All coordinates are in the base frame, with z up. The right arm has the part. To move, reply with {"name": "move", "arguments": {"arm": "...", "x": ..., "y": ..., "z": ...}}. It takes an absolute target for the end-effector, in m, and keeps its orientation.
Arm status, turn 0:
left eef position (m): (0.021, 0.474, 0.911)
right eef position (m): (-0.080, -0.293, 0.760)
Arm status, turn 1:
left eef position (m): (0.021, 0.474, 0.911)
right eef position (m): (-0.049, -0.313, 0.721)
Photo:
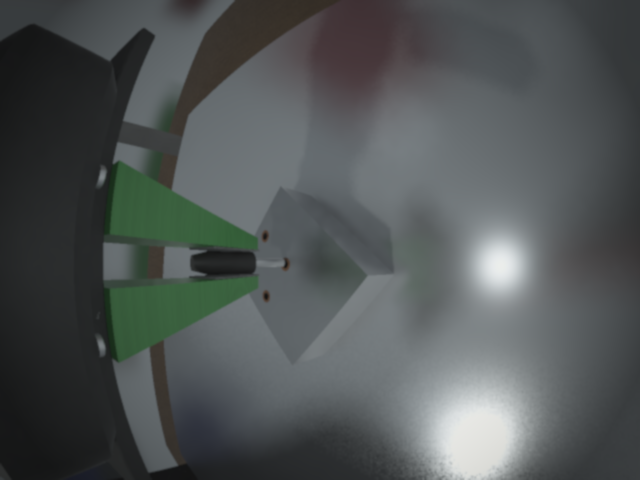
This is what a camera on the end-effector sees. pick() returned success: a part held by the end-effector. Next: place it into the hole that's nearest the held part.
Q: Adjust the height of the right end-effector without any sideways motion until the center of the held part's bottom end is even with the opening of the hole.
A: {"name": "move", "arguments": {"arm": "right", "x": -0.049, "y": -0.313, "z": 0.720}}
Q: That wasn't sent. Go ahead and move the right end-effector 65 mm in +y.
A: {"name": "move", "arguments": {"arm": "right", "x": -0.049, "y": -0.248, "z": 0.721}}
